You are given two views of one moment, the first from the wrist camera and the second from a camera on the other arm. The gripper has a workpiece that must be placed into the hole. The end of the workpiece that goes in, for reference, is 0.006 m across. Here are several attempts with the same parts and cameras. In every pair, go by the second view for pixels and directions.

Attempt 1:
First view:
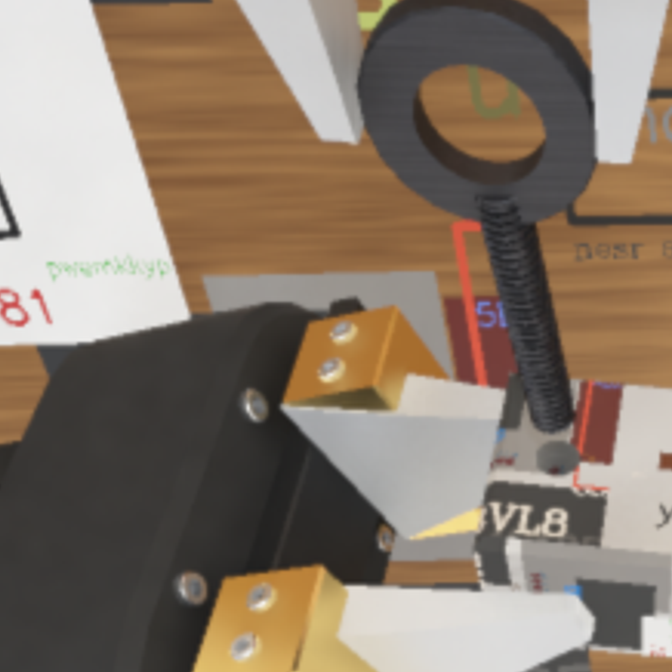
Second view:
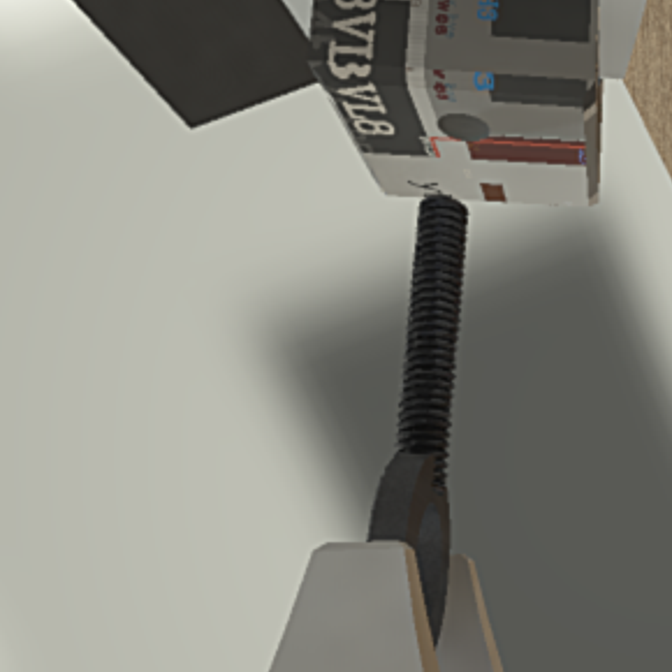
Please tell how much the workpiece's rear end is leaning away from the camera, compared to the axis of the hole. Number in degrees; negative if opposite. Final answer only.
-5.6
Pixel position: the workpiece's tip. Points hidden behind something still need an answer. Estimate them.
(444, 207)

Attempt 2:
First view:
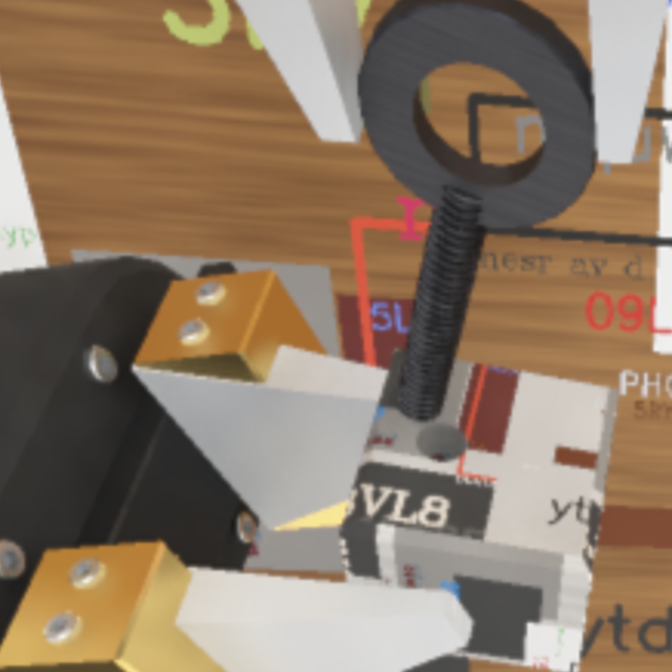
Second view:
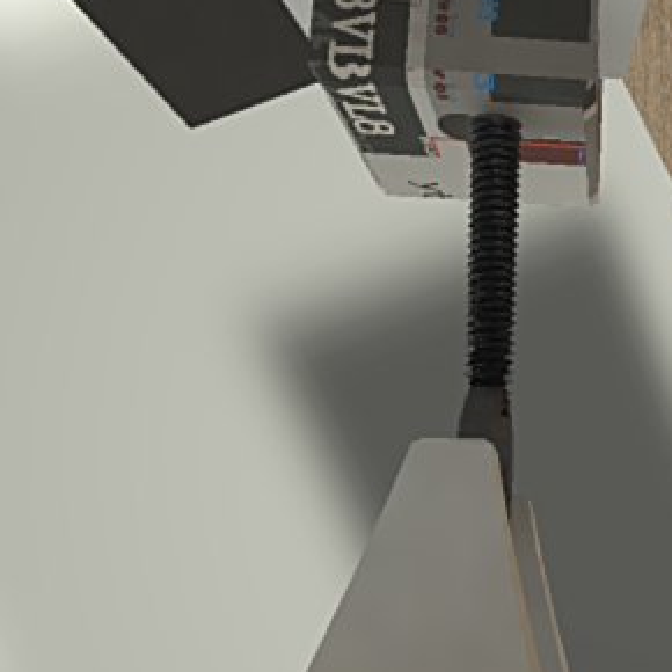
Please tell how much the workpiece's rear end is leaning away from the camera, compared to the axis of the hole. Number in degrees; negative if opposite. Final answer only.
+10.8
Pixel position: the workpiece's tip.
(497, 121)

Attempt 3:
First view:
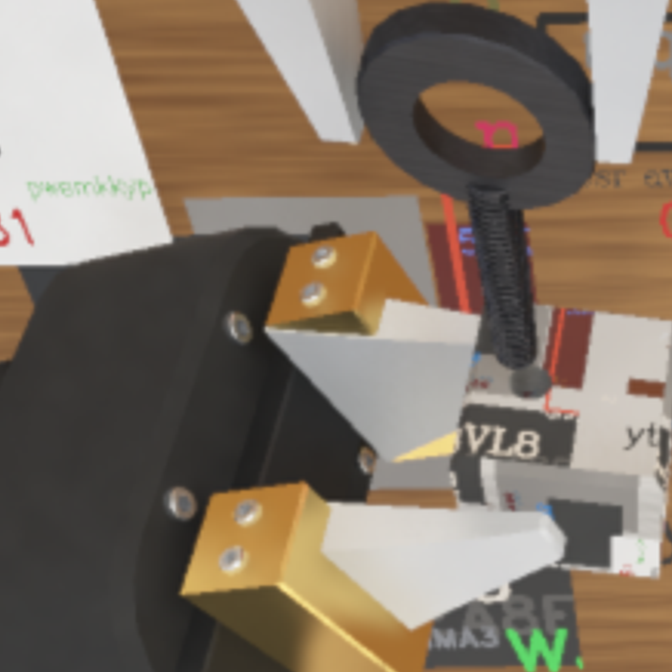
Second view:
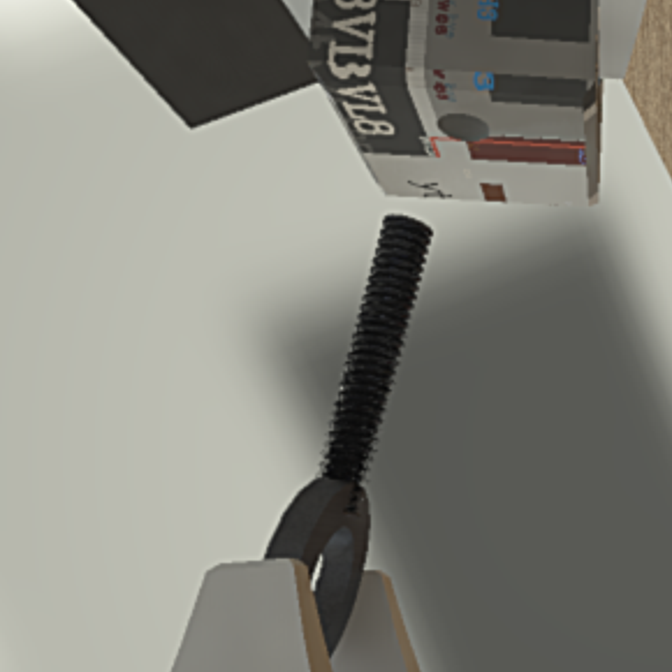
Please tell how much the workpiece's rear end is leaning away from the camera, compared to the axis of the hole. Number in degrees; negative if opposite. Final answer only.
+4.2
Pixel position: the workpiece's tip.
(409, 224)

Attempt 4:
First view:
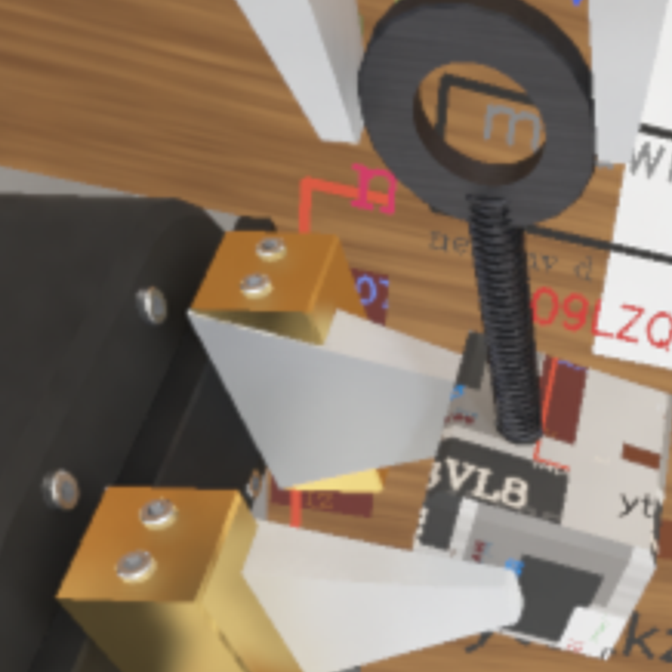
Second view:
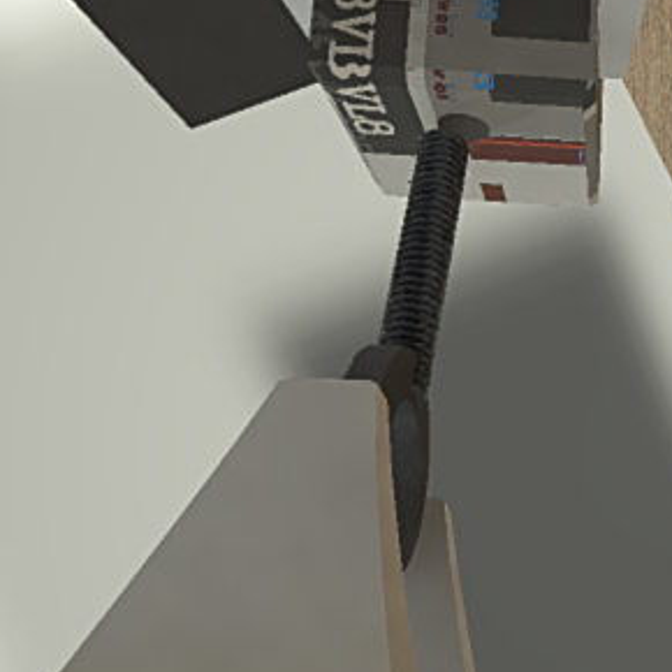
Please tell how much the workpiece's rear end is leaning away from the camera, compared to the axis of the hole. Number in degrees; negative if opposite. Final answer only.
-16.0
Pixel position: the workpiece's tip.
(445, 145)
